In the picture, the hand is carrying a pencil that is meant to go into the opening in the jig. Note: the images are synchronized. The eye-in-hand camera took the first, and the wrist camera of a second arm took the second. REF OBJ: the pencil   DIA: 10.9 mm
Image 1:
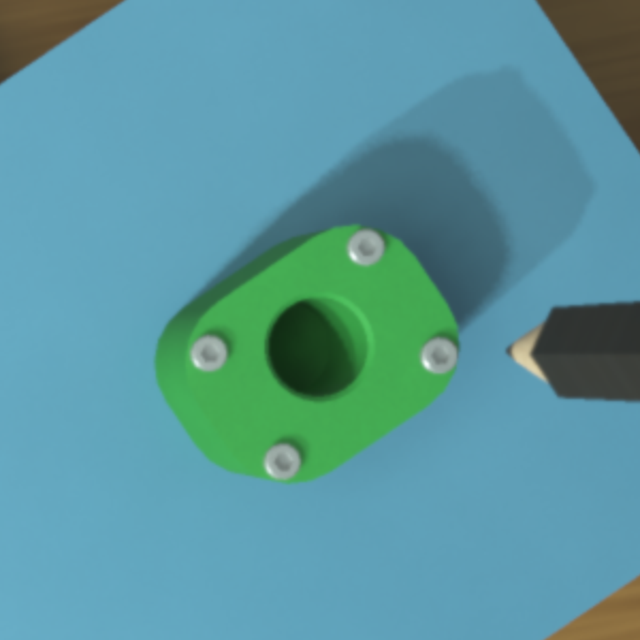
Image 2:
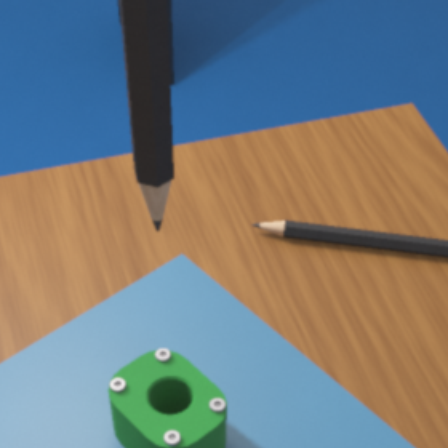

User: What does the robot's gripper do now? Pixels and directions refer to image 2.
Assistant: It's lined up and straight, so guide it straight in.
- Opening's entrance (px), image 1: (319, 346)
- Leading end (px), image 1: (510, 350)
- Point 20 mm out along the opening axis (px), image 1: (360, 345)
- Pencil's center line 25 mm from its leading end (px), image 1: (604, 350)
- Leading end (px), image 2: (157, 230)
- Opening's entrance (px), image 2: (170, 395)
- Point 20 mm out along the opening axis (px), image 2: (168, 358)
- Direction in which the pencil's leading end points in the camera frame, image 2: [-0.05, 0.63, 0.78]
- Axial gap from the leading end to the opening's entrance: 75.4 mm
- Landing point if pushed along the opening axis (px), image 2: (167, 395)
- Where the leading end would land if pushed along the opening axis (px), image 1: (319, 354)
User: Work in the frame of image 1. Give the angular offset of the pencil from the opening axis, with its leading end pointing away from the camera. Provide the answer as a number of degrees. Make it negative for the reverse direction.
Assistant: 0
